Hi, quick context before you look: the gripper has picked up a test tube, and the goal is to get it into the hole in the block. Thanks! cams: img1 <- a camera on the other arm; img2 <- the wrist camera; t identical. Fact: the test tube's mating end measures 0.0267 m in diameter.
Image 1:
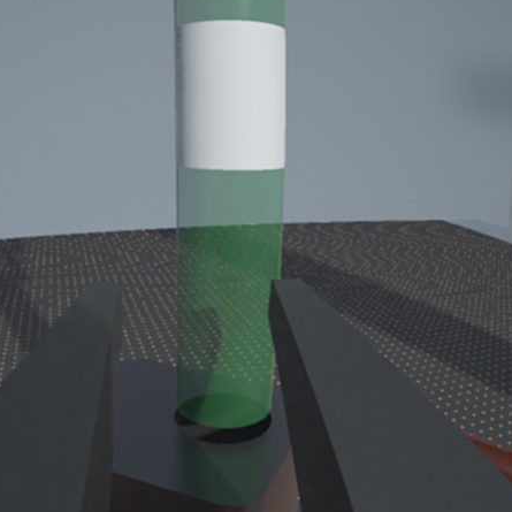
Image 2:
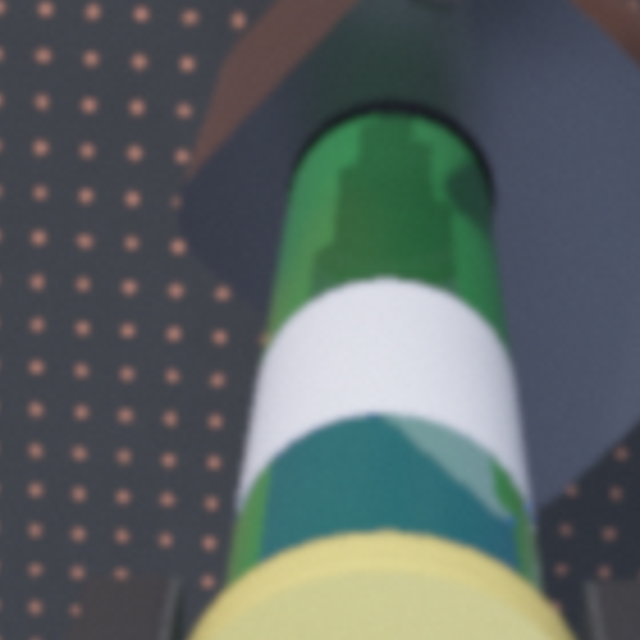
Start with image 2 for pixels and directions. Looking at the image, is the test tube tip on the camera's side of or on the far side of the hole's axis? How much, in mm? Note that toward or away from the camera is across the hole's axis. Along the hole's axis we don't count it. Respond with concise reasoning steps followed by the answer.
Image 2: tip at x=389, y=209, hole at x=392, y=199
Image 1: tip at x=223, y=405, hole at x=223, y=416
Let g be the gap along the axis, d the offset away from image 2's camera, and s the offset to the right in image 2
s ≈ -0.3 mm
In image 2 it looks 1.4 mm out along the axis: 0.3 g + 0.96 d = 1.4
In image 1 it looks 3.2 mm out along the axis: 0.86 g + 0.48 d - 0.2 s = 3.2
Solving: g = 3.4 mm, d = 0.4 mm
Answer: Far side, 0.4 mm
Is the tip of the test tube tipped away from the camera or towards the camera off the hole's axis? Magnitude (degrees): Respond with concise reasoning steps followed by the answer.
Tip at x=389, y=209
50 mm back along its center line: x=387, y=344
If it were straight, that would be at x=388, y=345
The difference has a component of 0.2 px towards the camera
At about 8.4 px/mm, that's 0.2 / 8.4 = 0.0 mm
Its back end leans asin(0.0 / 50) = 0° that way
Answer: 0 deg
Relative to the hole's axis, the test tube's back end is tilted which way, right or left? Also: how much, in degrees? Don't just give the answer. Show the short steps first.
Tip at x=389, y=209
50 mm back along its center line: x=387, y=344
If it were straight, that would be at x=388, y=345
The difference has a component of 0.7 px left
At about 9.04 px/mm, that's 0.7 / 9.04 = 0.1 mm
Its back end leans asin(0.1 / 50) = 0° that way
Answer: 0 deg
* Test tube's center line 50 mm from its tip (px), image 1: x=229, y=231
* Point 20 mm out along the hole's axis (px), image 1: x=225, y=353
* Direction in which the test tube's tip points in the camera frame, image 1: [0.01, 0.95, 0.32]
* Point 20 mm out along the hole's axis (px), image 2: x=391, y=246
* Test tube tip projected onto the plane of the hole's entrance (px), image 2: x=389, y=202
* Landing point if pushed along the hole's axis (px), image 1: x=223, y=415
